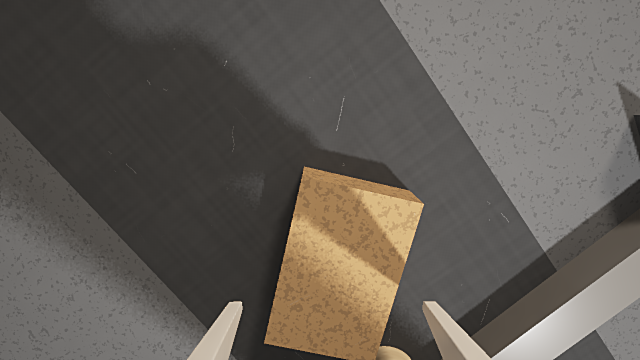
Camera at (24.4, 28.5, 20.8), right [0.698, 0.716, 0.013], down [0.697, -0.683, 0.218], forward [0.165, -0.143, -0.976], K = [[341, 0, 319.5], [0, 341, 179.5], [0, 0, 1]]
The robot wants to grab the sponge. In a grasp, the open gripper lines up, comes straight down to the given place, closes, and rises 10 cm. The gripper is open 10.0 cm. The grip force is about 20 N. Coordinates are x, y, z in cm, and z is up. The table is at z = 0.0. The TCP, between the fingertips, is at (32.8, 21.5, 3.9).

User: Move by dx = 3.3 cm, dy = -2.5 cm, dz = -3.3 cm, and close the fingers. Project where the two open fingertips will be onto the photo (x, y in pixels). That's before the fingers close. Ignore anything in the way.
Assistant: (263, 332) and (411, 331)

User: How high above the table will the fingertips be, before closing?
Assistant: 0.6 cm

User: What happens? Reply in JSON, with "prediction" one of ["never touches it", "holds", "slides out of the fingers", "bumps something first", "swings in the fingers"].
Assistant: {"prediction": "slides out of the fingers"}

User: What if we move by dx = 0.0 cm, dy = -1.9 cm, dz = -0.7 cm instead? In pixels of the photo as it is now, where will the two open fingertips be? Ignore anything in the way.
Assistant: (221, 320) and (393, 319)

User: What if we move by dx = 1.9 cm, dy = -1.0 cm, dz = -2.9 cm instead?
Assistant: (263, 308) and (416, 307)
